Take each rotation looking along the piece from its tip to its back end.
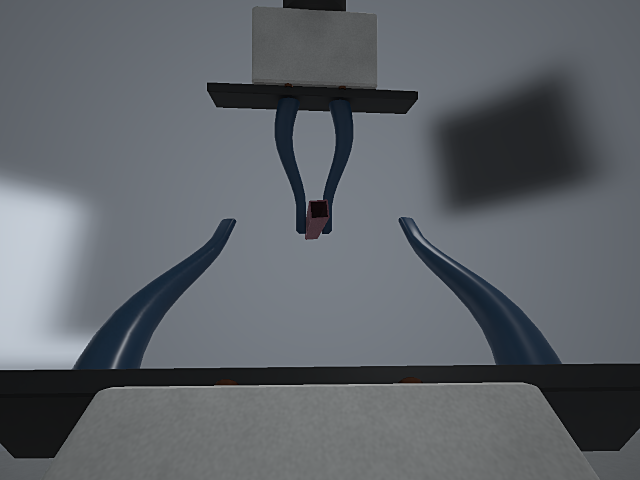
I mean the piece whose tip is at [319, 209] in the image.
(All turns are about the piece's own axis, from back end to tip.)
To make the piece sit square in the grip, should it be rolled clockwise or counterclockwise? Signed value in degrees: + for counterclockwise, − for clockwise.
-5
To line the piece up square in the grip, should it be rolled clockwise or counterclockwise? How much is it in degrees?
Clockwise, 5 degrees
